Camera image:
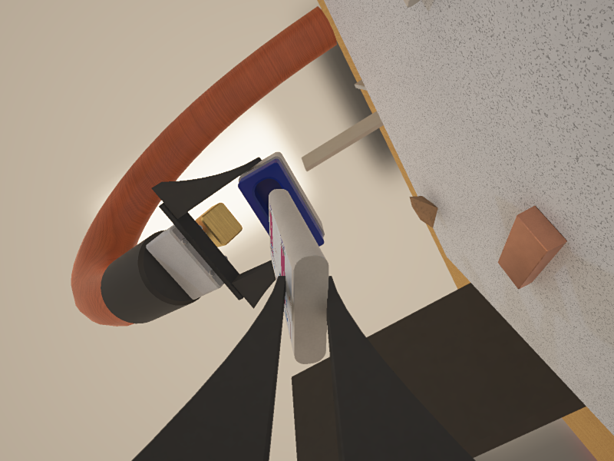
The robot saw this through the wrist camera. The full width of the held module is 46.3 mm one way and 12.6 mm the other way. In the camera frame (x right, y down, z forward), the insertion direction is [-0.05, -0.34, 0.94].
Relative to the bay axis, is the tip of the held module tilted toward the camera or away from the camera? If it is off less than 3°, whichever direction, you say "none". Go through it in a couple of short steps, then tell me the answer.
Tip at x=279, y=226
50 mm back along its center line: x=292, y=261
If it were straight, that would be at x=276, y=261
The difference has a component of 0.2 px away from the camera
At about 1.92 px/mm, that's 0.2 / 1.92 = 0.1 mm
Its back end leans asin(0.1 / 50) = 0° that way
Answer: none

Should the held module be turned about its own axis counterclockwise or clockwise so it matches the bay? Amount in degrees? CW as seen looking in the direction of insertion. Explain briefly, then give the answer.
Across its tip, its midline runs from x=269, y=226 to x=290, y=225
Matched to the bay, that would run from x=270, y=231 to x=288, y=220
So it's rolled about 30° clockwise
Answer: counterclockwise, 30°

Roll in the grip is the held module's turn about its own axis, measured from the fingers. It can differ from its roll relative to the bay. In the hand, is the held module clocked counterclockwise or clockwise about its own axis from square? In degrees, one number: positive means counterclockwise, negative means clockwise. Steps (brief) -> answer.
Across its tip, its midline runs from x=269, y=226 to x=290, y=225
Square in the fingers, that would run from x=269, y=226 to x=290, y=225
So it's rolled about 0°
Answer: 0

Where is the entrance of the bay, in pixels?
x=282, y=215

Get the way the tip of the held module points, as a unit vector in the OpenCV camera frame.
[-0.20, -0.35, 0.91]

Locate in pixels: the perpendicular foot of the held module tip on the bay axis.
x=281, y=224

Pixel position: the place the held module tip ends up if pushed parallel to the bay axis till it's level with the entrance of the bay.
x=280, y=216
